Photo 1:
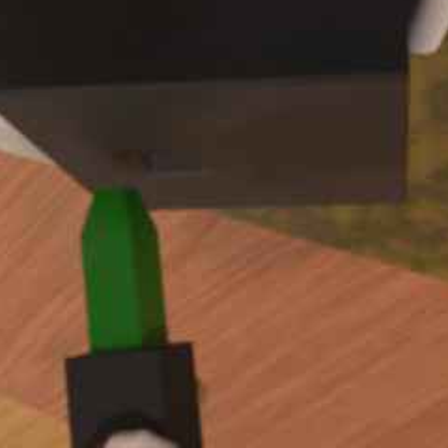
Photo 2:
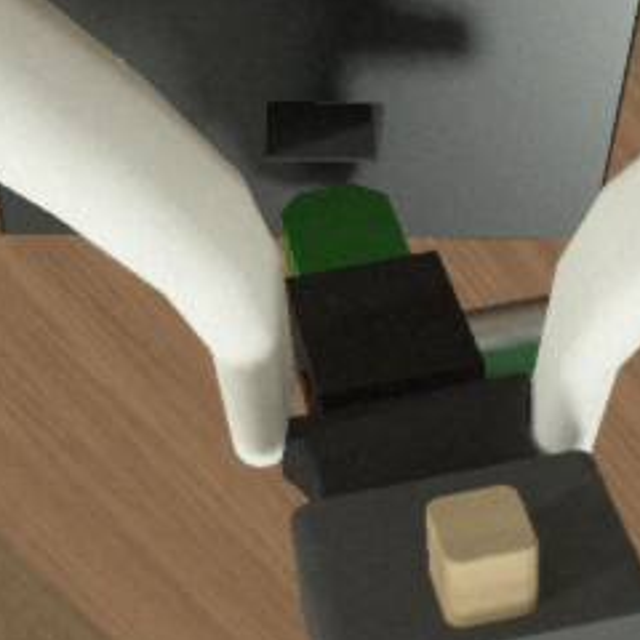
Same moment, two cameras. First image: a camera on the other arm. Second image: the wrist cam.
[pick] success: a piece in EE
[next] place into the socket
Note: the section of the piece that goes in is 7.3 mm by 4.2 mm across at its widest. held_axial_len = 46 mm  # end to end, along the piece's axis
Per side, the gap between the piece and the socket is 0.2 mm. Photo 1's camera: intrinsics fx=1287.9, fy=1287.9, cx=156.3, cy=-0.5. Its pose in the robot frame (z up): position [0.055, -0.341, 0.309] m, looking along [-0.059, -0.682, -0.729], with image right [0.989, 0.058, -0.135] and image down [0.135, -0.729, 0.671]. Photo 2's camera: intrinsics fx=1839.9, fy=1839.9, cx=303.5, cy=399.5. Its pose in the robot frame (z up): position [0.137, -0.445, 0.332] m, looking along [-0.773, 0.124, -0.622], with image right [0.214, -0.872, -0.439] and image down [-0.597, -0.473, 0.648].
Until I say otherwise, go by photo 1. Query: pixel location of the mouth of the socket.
(170,165)
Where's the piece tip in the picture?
(116,189)
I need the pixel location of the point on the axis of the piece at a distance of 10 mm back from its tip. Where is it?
(127,315)
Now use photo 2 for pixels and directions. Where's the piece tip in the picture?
(326,201)
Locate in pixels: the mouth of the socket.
(323,131)
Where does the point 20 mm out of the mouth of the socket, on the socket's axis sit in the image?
(340,329)
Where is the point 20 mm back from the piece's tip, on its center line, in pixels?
(390,383)
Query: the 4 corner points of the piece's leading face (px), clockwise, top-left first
(297,193), (352,183), (355,209), (300,219)
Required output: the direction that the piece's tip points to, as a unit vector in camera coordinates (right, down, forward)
[-0.19, -0.64, 0.75]
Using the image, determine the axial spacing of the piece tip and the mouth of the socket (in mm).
1.8 mm
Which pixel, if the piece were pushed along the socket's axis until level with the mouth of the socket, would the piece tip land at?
(324,185)
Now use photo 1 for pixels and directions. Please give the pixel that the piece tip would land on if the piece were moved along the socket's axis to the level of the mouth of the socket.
(116,167)
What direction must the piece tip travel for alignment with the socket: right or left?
Right
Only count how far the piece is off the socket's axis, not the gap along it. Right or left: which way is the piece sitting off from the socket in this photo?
left
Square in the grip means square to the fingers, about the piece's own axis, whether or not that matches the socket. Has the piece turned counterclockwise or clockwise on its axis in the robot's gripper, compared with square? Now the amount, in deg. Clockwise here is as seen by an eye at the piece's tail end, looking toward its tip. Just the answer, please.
Counterclockwise, 5 deg
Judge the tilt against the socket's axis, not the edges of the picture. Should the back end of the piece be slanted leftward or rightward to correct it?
It should be slanted leftward.
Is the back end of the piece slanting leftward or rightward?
It slants rightward.
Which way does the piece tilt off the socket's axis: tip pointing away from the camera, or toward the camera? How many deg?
Toward, 7 deg
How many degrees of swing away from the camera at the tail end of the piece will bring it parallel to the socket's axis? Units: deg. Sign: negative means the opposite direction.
-7
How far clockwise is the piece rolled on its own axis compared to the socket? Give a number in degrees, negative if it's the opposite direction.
-7
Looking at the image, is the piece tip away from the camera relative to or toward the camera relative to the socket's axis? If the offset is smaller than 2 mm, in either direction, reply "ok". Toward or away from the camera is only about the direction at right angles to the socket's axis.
ok
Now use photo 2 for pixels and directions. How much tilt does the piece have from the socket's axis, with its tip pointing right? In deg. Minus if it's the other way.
-9
